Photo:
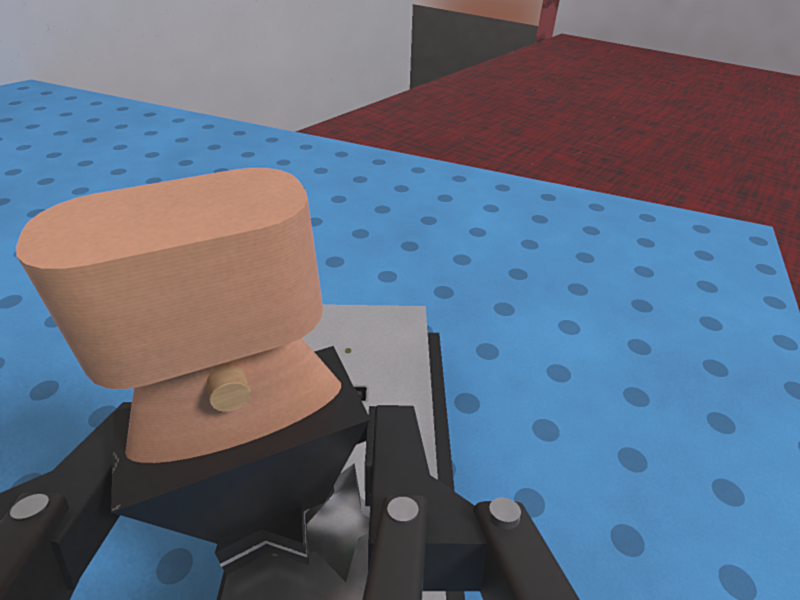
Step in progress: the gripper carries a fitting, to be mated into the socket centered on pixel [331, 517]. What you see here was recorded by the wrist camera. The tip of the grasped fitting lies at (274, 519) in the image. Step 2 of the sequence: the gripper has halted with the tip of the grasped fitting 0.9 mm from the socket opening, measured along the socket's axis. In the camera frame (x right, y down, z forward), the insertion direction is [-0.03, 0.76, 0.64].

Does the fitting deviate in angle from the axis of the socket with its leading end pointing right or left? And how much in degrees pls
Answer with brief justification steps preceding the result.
Leading end at (274, 519)
50 mm back along its center line: (220, 356)
If it were straight, that would be at (229, 366)
The difference has a component of 7.6 px left
At about 6.77 px/mm, that's 7.6 / 6.77 = 1.1 mm
Its upper end leans asin(1.1 / 50) = 1° that way, so its leading end points right
Answer: right, 1 deg
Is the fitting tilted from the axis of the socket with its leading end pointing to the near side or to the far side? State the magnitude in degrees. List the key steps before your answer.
Leading end at (274, 519)
50 mm back along its center line: (220, 356)
If it were straight, that would be at (229, 366)
The difference has a component of 11.6 px to the far side
At about 4.49 px/mm, that's 11.6 / 4.49 = 2.6 mm
Its upper end leans asin(2.6 / 50) = 3° that way, so its leading end points to the near side
Answer: near side, 3 deg
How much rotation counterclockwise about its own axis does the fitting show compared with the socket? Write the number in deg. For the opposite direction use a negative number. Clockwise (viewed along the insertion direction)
24
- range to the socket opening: 12.1 cm
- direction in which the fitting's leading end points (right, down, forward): [0.01, 0.79, 0.61]
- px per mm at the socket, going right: 4.6
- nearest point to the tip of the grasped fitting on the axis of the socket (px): (330, 515)
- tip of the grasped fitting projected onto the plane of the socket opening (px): (275, 521)
